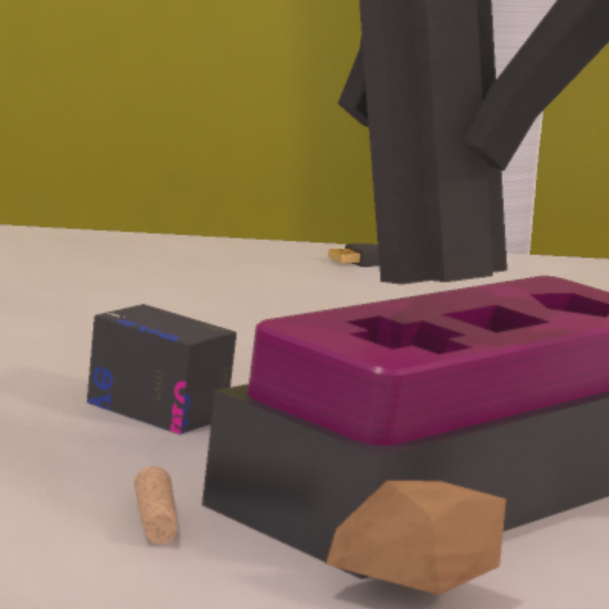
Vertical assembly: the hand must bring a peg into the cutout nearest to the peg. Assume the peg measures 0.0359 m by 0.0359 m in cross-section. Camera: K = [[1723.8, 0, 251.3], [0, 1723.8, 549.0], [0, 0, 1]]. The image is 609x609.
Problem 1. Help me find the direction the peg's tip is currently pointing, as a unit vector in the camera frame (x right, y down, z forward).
[0.09, 0.97, 0.24]
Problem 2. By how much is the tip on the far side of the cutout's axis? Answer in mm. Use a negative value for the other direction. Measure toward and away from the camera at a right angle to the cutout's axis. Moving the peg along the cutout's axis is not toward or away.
11
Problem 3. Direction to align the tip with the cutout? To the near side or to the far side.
near side
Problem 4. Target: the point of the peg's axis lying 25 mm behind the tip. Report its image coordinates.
(438, 194)
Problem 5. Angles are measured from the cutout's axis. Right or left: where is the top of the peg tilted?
left
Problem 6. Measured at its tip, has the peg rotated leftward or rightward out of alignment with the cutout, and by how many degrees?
Rightward, 13°
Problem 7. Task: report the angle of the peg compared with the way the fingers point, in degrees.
33 deg
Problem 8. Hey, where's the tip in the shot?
(443, 276)
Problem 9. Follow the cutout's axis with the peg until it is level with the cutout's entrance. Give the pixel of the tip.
(435, 329)
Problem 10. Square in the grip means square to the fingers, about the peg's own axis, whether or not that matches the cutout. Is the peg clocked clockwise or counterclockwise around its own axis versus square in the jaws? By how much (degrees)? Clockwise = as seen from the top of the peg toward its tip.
clockwise, 27 deg
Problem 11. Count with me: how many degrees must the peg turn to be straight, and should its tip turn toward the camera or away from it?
7 degrees, away from the camera.
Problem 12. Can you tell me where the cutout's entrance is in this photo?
(408, 334)
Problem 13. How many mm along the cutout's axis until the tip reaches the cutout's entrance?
17 mm
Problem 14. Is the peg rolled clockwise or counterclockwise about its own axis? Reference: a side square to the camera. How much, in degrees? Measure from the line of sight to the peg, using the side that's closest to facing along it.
counterclockwise, 25 deg
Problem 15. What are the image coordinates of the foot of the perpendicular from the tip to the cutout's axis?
(416, 280)
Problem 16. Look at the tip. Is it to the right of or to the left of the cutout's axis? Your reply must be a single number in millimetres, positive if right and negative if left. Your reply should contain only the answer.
8
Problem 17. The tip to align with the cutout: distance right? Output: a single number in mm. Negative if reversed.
-8
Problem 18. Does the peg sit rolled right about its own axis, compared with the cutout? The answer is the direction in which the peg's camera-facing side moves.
no
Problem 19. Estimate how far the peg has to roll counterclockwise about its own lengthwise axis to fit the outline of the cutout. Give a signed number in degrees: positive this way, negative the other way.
28
